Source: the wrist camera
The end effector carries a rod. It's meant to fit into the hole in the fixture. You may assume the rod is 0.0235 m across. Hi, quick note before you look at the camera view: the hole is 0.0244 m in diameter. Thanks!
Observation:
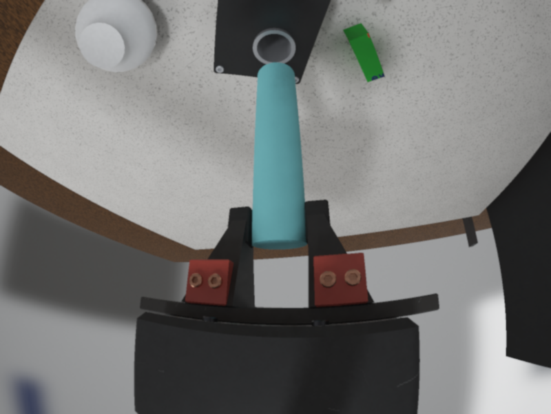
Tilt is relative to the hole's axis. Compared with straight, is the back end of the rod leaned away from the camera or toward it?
Away from the camera
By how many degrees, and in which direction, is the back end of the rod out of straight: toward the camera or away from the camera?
5°, away from the camera
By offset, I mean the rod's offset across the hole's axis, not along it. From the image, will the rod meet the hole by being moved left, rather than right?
Yes
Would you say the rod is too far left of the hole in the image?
No
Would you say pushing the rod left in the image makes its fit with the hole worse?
No
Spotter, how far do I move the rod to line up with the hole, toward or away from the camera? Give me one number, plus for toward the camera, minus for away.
+7 mm
